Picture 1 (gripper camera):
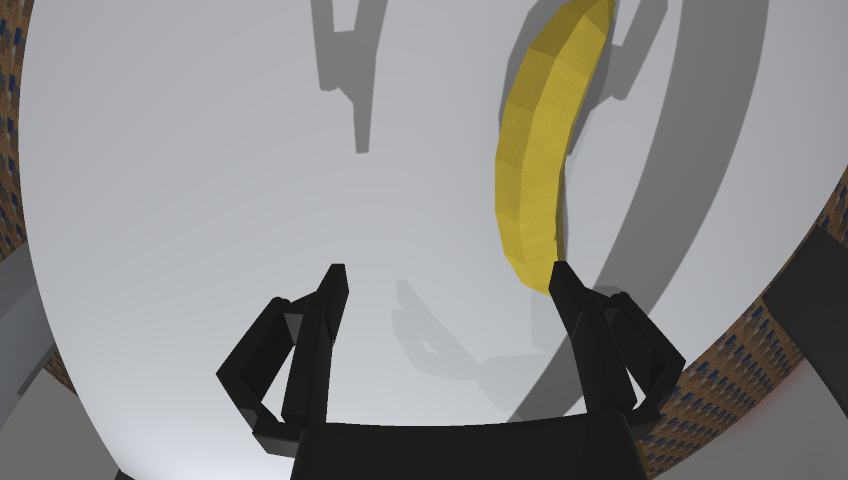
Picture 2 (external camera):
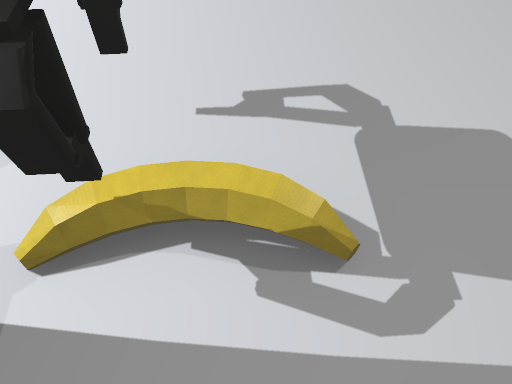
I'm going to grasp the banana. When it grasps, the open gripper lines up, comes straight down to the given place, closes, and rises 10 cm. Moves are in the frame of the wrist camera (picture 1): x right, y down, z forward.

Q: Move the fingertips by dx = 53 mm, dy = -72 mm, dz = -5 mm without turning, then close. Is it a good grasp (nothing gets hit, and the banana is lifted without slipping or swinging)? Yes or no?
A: Yes

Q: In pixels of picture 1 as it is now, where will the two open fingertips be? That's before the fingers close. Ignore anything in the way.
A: (468, 114) and (644, 128)

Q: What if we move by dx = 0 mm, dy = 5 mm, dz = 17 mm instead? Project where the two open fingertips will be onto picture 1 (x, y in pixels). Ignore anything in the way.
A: (354, 284) and (538, 282)

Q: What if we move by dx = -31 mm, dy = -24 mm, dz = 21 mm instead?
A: (297, 226) and (477, 224)

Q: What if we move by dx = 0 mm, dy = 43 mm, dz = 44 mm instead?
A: (365, 342) and (521, 340)

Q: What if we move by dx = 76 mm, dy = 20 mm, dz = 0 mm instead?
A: (517, 321) and (675, 307)

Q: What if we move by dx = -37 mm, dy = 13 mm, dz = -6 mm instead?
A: (267, 307) and (472, 310)

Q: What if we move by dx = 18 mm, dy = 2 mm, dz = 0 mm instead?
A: (386, 282) and (585, 278)

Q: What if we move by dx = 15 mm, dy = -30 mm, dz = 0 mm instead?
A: (379, 210) and (580, 210)

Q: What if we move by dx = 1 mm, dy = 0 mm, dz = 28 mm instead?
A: (360, 272) and (534, 270)
